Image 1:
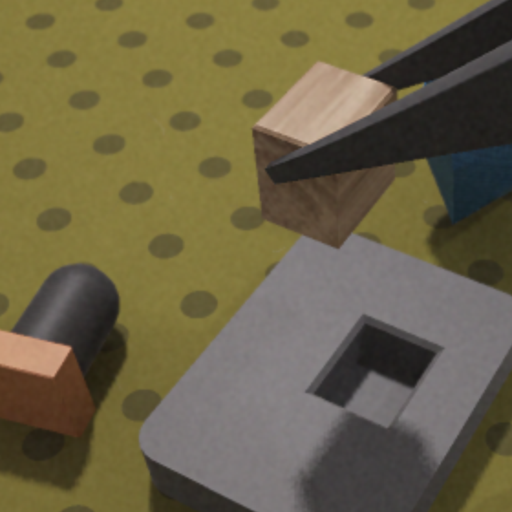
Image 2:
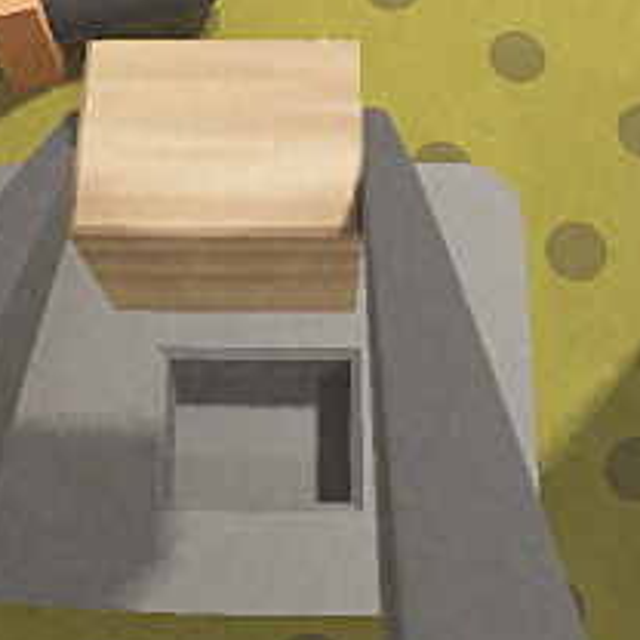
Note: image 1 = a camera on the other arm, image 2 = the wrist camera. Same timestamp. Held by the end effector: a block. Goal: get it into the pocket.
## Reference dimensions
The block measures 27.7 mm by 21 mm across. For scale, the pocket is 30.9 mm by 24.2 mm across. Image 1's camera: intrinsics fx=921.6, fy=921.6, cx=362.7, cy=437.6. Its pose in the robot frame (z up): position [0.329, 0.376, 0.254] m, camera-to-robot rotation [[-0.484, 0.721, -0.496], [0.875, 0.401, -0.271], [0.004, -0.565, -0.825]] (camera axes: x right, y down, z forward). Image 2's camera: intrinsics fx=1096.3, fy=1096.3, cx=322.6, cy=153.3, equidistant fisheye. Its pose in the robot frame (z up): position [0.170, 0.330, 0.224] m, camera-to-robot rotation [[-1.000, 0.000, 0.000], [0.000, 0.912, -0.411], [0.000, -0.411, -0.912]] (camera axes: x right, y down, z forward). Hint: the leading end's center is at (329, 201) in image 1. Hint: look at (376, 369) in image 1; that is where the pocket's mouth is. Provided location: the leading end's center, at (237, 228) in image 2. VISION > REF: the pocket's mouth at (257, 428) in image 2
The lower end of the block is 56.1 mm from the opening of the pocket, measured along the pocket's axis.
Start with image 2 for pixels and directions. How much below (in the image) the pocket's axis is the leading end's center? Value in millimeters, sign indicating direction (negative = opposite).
-14.1
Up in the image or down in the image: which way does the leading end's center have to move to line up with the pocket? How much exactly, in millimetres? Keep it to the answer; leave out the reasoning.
14.1 mm down
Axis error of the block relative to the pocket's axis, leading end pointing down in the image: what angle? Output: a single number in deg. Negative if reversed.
0
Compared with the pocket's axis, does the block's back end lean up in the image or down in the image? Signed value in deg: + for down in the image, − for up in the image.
0
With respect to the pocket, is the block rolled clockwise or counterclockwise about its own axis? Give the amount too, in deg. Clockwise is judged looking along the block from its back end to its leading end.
0 degrees
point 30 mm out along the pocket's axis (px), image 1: (377, 298)
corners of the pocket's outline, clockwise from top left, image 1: (365, 319), (437, 349), (387, 424), (312, 390)
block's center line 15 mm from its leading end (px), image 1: (327, 150)
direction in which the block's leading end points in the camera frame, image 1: [0.00, 0.56, 0.83]
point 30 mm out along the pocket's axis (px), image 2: (244, 391)
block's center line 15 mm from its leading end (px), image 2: (227, 179)
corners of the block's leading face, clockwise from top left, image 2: (133, 153), (347, 153), (348, 308), (123, 306)
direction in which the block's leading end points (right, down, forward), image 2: [0.00, 0.41, 0.91]
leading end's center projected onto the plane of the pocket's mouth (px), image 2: (262, 345)
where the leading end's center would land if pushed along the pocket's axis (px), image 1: (334, 350)
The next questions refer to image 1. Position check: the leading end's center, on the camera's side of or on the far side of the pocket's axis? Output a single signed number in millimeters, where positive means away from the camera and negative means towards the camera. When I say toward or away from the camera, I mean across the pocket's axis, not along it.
7.5
